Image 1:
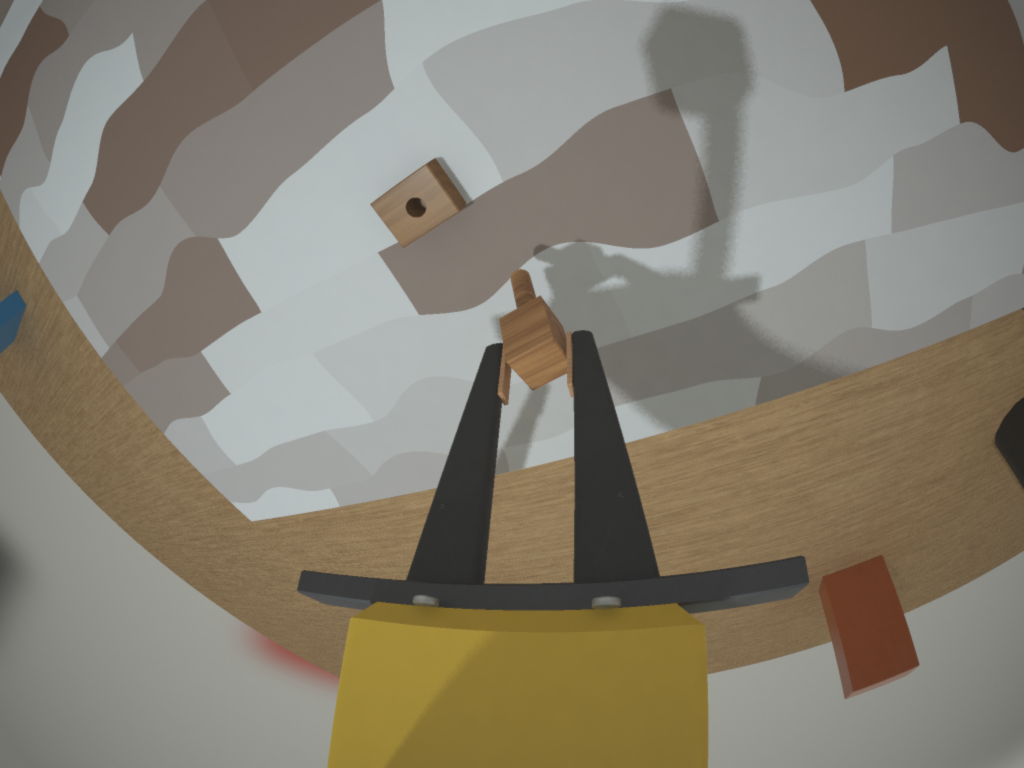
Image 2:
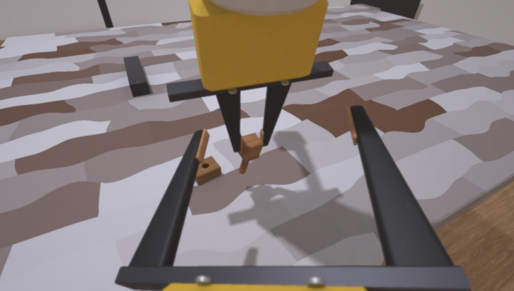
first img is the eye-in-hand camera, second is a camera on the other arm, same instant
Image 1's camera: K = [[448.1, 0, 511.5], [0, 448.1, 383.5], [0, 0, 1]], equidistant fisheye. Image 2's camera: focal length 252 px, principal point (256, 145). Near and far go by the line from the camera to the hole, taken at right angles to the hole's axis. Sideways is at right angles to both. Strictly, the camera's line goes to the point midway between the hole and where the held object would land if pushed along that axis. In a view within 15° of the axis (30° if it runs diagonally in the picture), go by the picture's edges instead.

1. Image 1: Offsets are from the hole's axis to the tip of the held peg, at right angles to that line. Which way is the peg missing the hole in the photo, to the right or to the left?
It's missing it to the right.

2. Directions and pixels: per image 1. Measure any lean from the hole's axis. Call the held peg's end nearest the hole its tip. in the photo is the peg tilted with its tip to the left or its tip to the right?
left

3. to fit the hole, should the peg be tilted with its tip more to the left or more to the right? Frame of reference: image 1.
right
